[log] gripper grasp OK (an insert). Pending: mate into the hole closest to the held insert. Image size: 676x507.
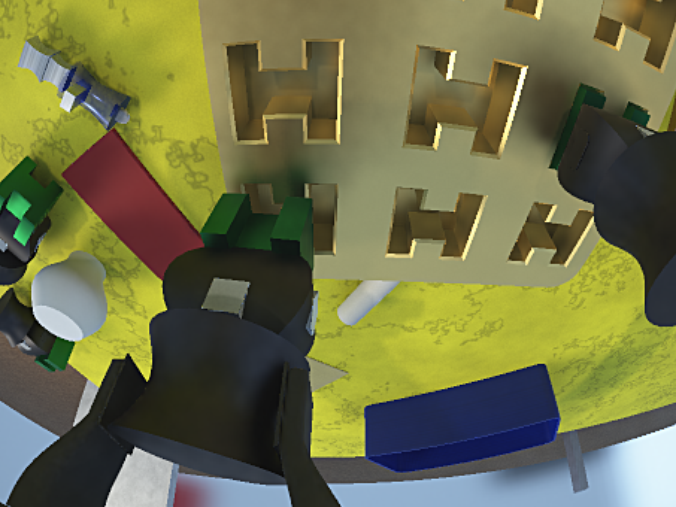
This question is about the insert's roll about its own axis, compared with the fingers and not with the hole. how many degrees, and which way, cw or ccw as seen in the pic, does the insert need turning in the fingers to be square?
2° ccw
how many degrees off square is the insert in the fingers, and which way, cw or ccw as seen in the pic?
2° cw
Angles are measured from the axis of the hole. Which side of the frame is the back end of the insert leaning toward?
Left
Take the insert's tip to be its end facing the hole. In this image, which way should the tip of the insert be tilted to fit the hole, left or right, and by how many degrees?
Left, 6 degrees
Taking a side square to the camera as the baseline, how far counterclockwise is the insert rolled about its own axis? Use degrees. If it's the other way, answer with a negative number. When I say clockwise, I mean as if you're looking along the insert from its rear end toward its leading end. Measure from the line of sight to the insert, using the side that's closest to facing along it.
+22
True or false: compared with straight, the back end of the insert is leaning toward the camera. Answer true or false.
false
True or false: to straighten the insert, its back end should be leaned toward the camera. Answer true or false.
true
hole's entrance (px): x=291, y=221
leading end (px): x=271, y=228
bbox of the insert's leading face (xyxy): [228, 193, 312, 259]
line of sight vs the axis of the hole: 40 degrees
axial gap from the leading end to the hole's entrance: 3.6 mm
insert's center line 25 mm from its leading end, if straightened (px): x=259, y=283
